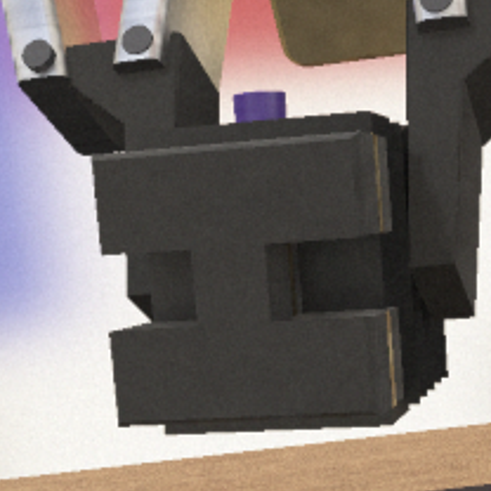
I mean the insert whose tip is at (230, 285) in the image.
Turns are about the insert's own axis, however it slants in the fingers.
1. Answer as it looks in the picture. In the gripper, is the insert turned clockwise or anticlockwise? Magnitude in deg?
2° clockwise
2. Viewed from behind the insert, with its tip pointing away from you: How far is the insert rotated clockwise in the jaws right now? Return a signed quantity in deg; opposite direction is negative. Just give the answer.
-2
